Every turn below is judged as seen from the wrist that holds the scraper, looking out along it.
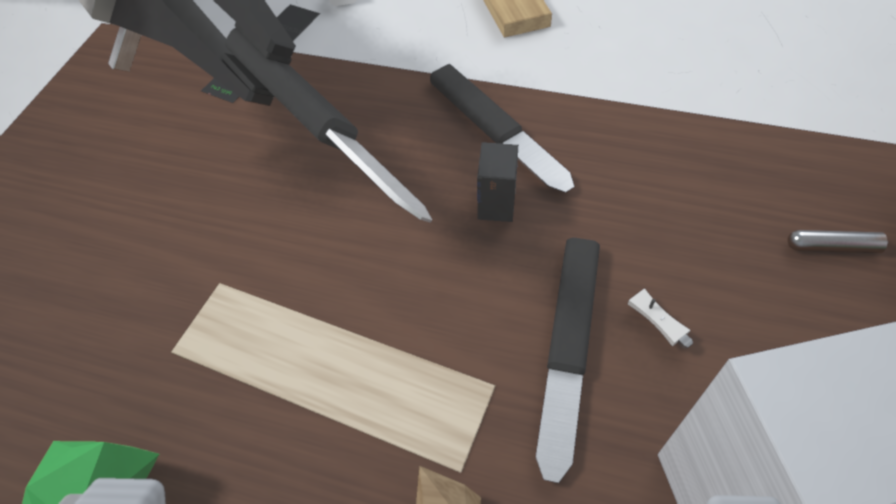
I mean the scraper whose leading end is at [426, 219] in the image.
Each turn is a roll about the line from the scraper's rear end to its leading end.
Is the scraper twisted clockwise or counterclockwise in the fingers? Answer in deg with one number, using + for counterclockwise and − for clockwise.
+11
